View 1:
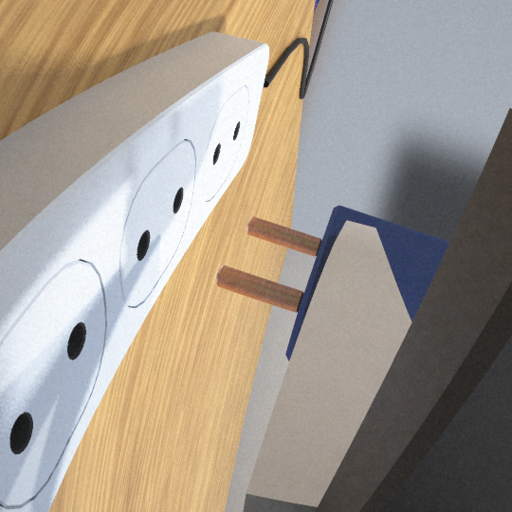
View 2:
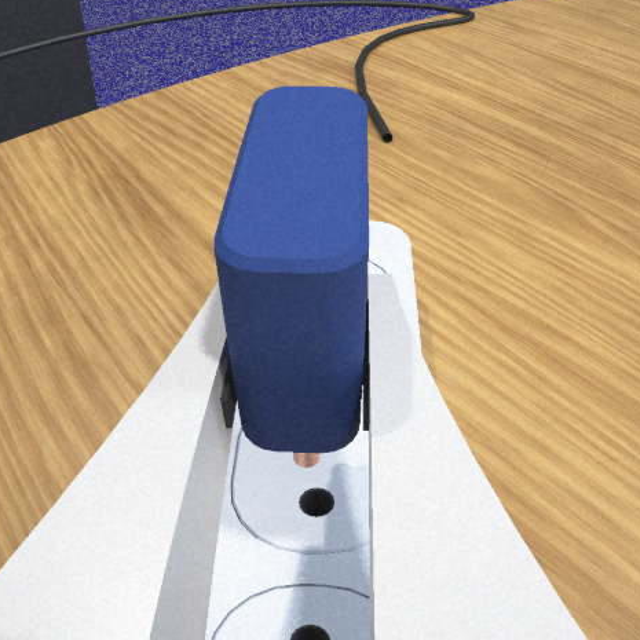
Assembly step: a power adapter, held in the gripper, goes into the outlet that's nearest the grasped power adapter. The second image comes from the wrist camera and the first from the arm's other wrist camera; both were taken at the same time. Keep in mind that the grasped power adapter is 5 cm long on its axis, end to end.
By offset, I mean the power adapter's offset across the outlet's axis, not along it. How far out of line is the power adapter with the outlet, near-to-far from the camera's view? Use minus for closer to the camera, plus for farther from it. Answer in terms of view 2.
-2.8 mm
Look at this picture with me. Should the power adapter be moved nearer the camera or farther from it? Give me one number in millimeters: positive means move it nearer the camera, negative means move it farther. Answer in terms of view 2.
-2.8 mm
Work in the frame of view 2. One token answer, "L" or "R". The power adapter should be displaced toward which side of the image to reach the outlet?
R
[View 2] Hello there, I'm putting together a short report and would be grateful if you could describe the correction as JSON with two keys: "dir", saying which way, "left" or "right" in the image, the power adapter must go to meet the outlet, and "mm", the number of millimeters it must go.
{"dir": "right", "mm": 1.0}
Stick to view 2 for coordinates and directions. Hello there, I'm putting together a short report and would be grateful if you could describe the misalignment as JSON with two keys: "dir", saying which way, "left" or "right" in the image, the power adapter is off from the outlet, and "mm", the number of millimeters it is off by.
{"dir": "left", "mm": 1.0}
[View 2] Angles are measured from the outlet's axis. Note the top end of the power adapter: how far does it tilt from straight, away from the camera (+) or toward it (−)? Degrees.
-3.1°
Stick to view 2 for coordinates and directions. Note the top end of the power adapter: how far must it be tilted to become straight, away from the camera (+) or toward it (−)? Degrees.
3.1°
